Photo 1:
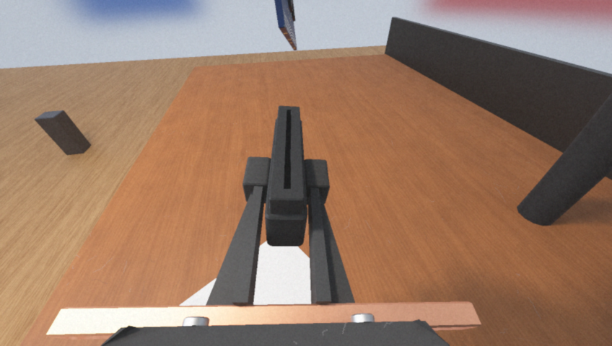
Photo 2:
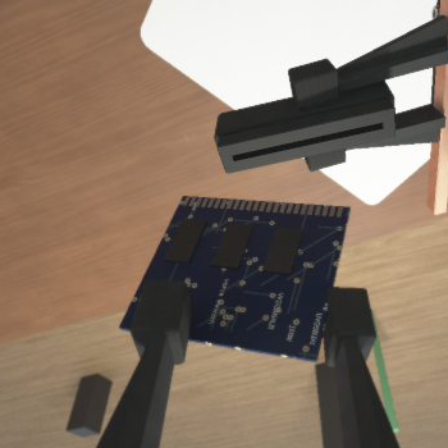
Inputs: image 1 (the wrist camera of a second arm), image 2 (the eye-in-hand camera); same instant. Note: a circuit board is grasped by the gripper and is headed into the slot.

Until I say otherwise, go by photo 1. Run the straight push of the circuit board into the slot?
Not yet. Tilt the circuit board's tail end 10.8° right and 19.3° closer to the camera, pivoting on its leading end. Roll it 3.4° counterclockwise, as seen from its tail end. Shift the circuit board 15 mm closer to the camera. Then slide it straight in.
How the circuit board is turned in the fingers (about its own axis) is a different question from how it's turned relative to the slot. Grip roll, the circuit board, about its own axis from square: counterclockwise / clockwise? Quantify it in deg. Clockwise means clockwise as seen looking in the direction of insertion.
Counterclockwise, 15.1°
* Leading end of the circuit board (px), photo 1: [290, 42]
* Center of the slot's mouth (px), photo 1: [288, 140]
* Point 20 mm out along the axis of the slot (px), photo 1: [290, 88]
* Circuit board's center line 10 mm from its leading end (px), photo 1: [286, 7]
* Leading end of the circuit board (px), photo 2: [262, 202]
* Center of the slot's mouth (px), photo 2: [306, 142]
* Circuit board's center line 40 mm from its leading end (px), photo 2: [218, 326]
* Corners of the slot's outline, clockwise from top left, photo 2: [231, 155], [383, 122], [383, 128], [233, 161]
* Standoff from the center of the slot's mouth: 30 mm
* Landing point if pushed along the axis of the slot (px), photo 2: [262, 152]
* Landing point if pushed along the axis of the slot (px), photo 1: [288, 120]
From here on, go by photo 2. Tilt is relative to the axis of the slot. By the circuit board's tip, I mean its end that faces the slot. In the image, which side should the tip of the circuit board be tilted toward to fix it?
Left
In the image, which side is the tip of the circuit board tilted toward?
Right
